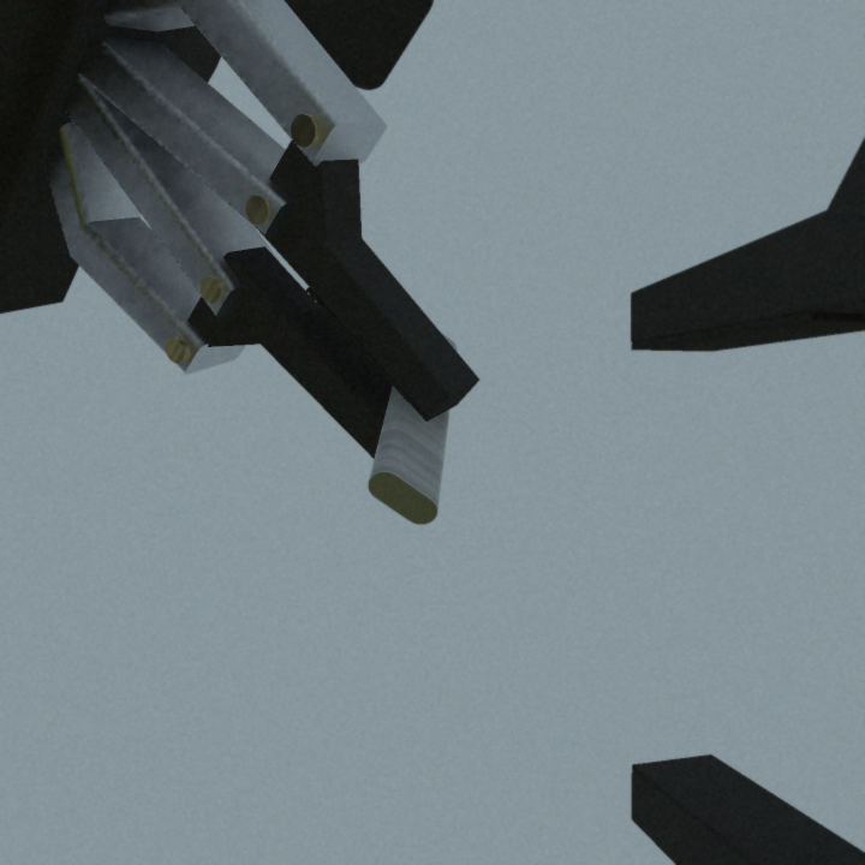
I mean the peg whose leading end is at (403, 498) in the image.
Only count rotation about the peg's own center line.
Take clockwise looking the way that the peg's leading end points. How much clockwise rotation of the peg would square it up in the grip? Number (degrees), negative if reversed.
4
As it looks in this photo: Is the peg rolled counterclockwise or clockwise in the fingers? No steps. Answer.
Clockwise
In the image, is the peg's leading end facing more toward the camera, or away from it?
Toward
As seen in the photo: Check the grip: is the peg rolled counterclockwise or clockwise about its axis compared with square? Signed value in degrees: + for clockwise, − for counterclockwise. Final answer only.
4
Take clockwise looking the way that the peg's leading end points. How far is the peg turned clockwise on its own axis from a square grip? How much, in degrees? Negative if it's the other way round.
-4
